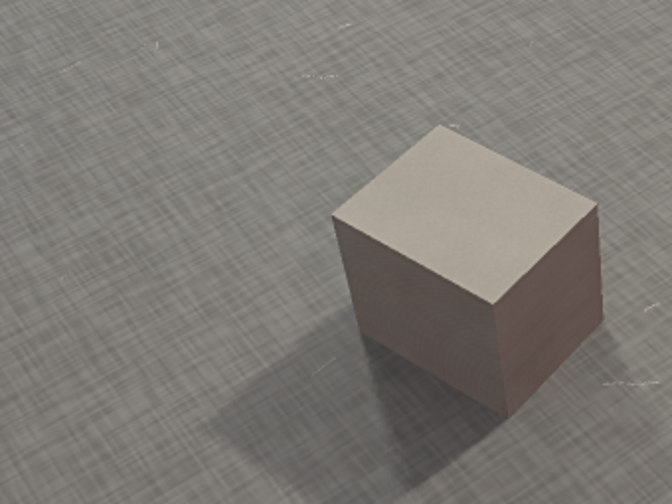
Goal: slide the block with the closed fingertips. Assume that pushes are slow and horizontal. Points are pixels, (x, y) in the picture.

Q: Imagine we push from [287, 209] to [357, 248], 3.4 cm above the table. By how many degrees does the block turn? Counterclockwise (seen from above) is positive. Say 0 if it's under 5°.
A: 15
